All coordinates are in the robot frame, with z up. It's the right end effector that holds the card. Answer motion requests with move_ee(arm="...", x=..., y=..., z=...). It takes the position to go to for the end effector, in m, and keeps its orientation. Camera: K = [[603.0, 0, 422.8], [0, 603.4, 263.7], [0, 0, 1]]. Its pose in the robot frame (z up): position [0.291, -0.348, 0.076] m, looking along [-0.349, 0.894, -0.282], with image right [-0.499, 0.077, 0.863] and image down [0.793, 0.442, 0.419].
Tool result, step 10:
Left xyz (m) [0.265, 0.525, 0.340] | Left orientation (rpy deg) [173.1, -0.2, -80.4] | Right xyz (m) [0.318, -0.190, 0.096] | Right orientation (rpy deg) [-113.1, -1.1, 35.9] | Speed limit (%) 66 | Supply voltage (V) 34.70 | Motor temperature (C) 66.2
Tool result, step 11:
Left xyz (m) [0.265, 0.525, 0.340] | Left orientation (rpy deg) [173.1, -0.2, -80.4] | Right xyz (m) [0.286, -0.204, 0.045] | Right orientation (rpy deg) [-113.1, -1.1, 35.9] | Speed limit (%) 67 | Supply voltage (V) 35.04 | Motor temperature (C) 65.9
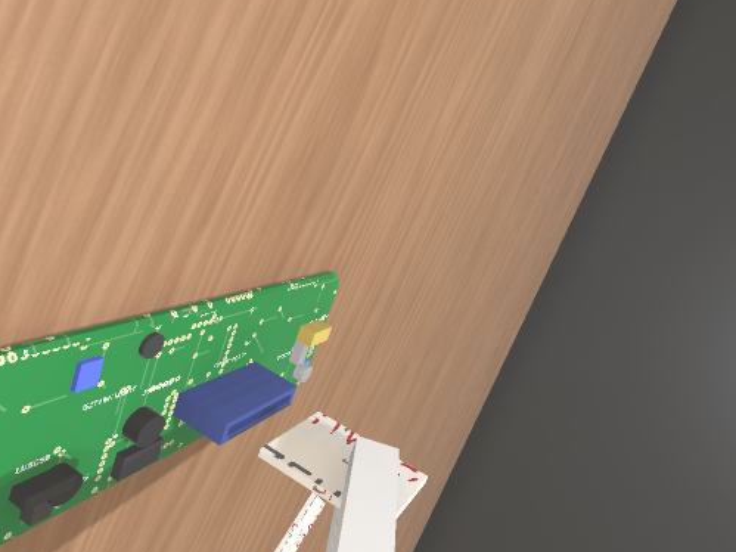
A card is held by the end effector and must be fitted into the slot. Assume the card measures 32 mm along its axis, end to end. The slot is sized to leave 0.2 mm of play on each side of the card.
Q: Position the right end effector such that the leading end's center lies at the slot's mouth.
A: move_ee(arm="right", x=0.286, y=-0.204, z=0.036)
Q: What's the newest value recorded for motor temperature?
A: 65.9 C
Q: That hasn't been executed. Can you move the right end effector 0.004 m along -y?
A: move_ee(arm="right", x=0.286, y=-0.208, z=0.045)
